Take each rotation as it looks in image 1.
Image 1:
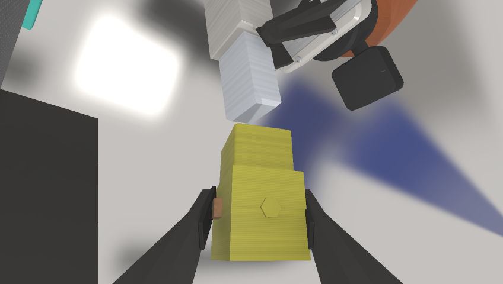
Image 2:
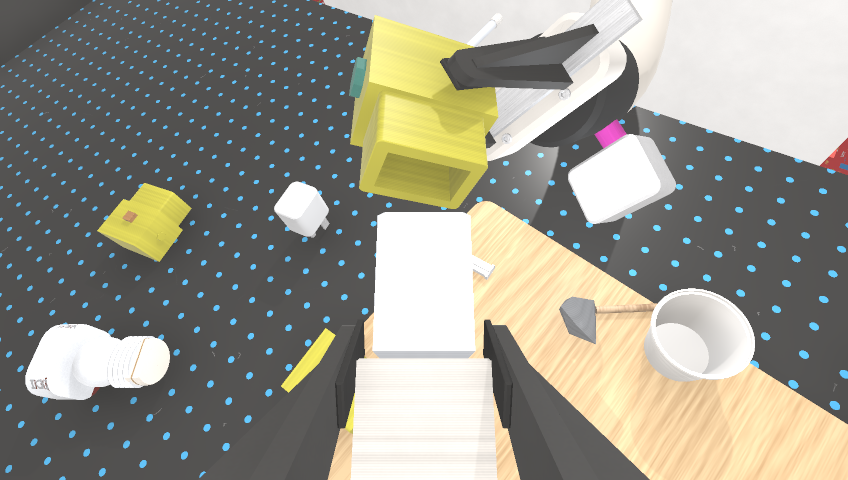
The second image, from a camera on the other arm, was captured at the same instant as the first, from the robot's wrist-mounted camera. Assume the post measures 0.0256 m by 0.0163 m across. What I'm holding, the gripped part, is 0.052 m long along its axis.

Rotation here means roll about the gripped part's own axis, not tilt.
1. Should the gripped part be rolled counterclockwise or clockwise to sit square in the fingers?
counterclockwise
